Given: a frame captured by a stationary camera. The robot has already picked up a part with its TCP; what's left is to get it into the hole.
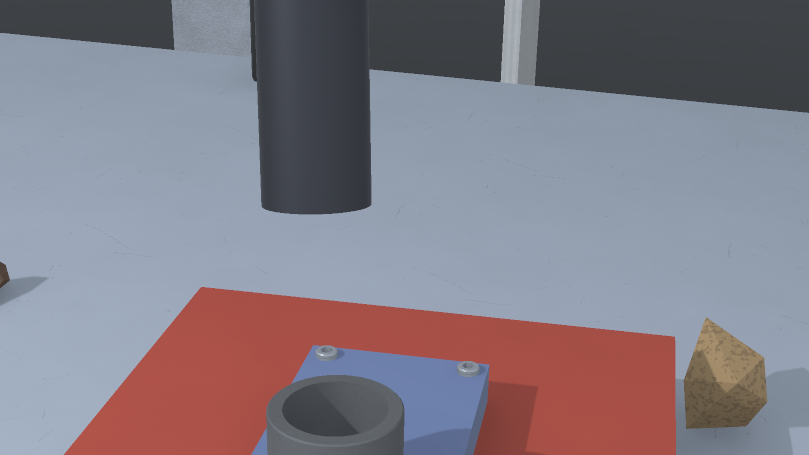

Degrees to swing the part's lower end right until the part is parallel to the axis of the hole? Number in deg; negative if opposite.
-1

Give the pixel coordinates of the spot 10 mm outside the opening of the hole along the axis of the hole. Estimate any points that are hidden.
(335, 370)

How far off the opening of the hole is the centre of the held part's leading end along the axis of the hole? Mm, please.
50.1 mm

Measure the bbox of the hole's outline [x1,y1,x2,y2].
[282, 381, 388, 436]

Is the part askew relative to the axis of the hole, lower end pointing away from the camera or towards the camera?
Towards

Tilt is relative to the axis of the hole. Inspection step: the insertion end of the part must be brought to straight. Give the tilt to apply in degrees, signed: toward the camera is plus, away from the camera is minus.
-12°

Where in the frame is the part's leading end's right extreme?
(371, 203)

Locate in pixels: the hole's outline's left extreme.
(282, 408)

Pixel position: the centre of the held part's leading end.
(316, 204)

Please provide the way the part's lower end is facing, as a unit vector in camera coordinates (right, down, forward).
[0.00, 0.98, 0.22]

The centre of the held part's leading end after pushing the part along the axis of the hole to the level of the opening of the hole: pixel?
(318, 406)

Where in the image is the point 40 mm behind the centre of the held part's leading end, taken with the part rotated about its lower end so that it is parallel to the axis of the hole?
(315, 18)

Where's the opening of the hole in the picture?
(335, 408)

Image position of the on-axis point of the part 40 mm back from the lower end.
(311, 13)

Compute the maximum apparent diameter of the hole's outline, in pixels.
106 px

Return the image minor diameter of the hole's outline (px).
55 px

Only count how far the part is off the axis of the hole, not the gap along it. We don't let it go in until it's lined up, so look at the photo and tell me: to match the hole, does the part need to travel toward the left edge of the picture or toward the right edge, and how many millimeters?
Toward the right edge, 3.9 mm

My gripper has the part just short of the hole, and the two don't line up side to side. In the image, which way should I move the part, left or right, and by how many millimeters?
Right, 3.9 mm

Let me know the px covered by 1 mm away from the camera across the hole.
2.3

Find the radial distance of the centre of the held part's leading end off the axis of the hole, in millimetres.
3.9 mm
